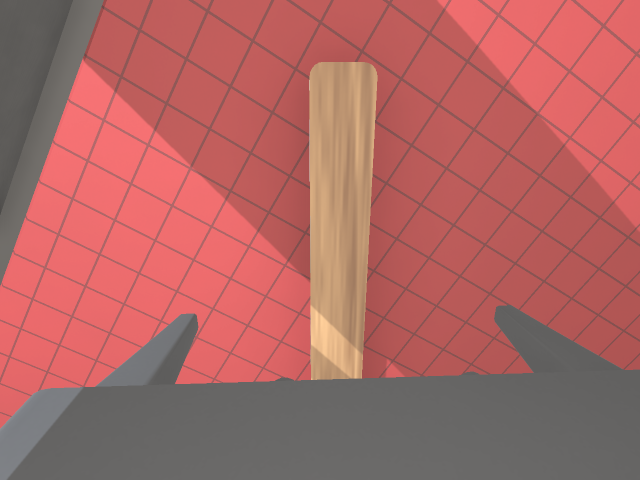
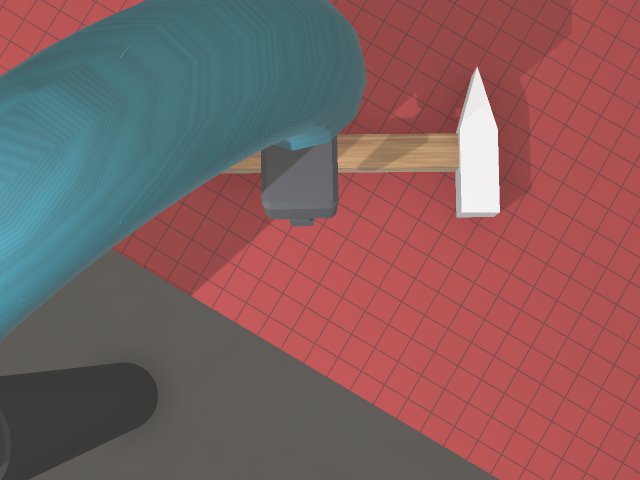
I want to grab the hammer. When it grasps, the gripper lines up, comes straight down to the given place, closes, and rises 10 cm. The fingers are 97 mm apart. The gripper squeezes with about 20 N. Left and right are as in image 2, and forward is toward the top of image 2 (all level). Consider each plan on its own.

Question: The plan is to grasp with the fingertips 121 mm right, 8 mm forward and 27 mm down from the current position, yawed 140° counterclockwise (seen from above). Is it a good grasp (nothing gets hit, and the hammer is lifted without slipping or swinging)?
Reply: No.

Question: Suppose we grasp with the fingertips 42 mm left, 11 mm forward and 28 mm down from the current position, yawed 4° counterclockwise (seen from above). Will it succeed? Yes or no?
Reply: No
